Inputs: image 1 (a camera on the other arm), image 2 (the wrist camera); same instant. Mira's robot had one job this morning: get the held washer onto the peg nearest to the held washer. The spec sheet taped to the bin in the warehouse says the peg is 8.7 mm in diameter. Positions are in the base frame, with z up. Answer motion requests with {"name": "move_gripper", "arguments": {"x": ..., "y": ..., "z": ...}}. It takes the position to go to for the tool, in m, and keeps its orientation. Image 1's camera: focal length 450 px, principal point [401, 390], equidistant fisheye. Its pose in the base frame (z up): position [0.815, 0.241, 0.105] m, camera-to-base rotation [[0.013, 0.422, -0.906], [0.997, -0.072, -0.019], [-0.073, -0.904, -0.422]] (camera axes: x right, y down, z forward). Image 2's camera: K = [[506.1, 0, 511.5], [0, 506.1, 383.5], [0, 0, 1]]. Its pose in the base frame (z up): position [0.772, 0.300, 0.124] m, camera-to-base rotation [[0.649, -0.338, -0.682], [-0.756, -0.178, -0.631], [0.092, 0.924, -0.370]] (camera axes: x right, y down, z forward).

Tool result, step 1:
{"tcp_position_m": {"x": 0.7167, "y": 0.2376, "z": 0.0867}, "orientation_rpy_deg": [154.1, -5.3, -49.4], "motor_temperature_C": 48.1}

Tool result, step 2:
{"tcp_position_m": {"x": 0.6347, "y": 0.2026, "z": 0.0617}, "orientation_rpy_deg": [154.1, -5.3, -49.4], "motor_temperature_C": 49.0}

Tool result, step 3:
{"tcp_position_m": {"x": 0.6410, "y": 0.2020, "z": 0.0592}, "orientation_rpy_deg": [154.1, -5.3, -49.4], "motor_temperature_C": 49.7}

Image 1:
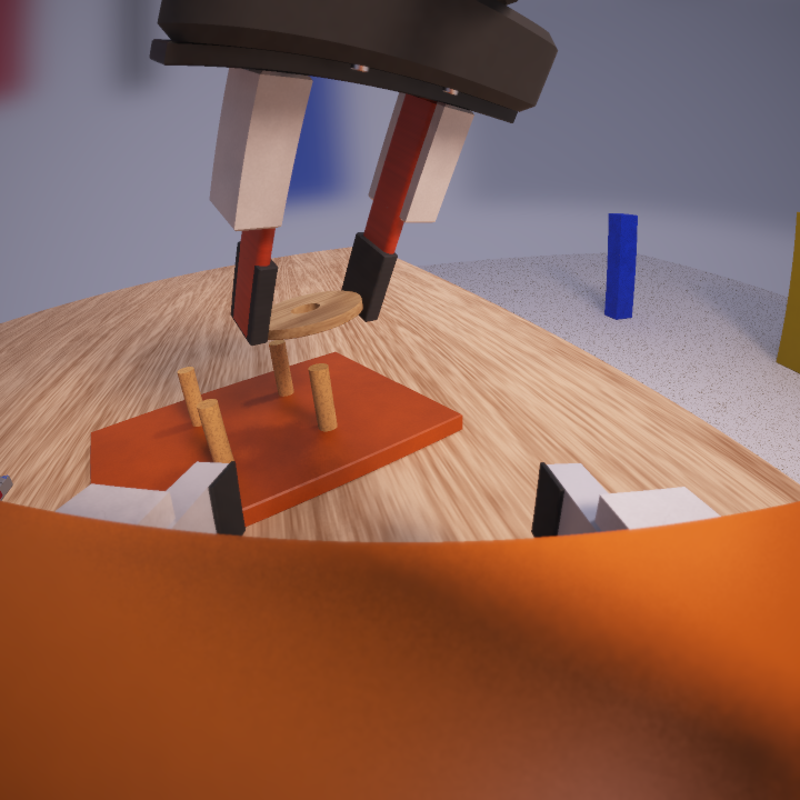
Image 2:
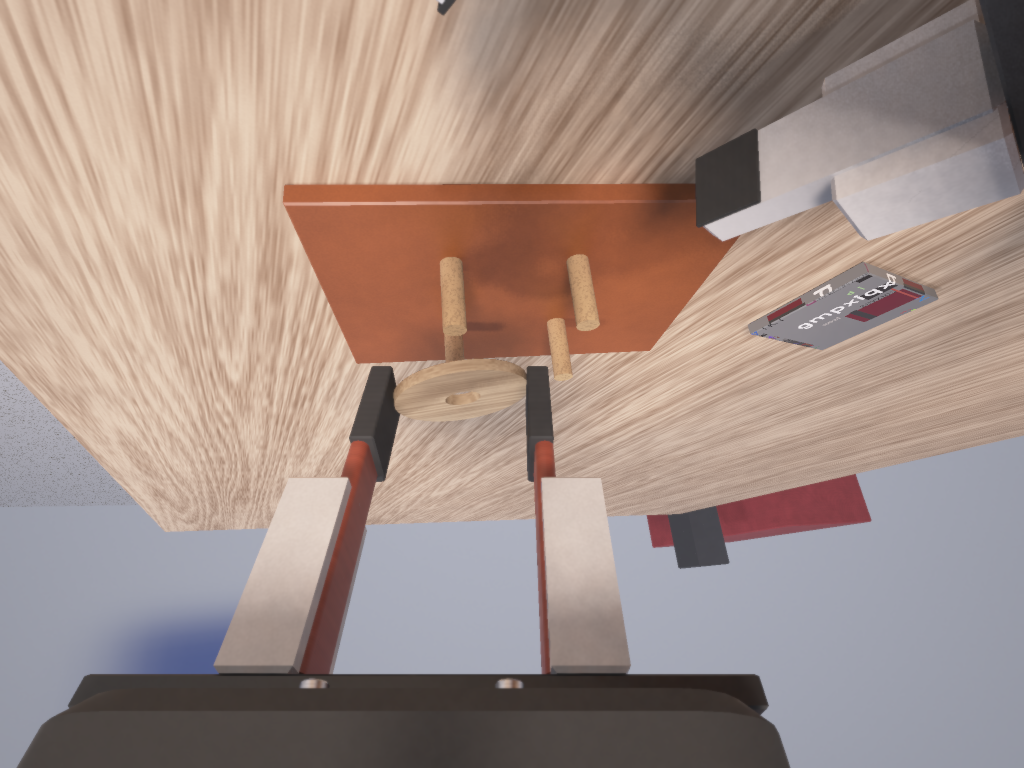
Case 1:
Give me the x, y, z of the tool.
{"x": 0.6410, "y": 0.2020, "z": 0.0592}
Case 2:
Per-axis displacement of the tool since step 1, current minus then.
{"x": -0.0757, "y": -0.0356, "z": -0.0275}
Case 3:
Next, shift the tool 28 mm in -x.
{"name": "move_gripper", "arguments": {"x": 0.6130, "y": 0.2020, "z": 0.0592}}
